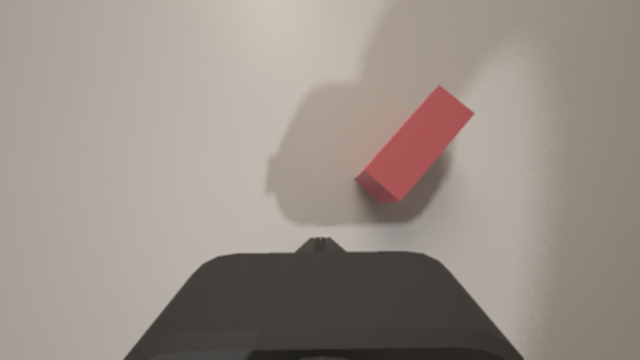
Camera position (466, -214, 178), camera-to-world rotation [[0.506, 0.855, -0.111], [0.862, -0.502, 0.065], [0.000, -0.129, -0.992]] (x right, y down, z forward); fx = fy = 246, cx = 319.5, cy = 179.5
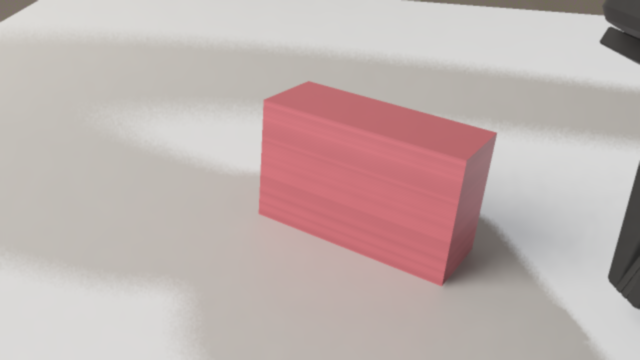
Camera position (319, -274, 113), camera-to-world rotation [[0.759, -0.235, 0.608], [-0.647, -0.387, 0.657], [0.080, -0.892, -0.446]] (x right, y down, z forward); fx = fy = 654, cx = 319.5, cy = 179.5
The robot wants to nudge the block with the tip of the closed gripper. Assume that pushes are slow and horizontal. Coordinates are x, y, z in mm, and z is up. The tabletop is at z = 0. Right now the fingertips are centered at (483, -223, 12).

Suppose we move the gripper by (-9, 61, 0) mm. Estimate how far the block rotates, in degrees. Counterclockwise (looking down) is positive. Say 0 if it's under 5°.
15

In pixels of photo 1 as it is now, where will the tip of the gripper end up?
(391, 182)

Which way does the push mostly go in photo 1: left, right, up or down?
right

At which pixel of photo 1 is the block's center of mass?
(407, 150)

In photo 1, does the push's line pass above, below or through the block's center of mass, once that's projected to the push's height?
Below it
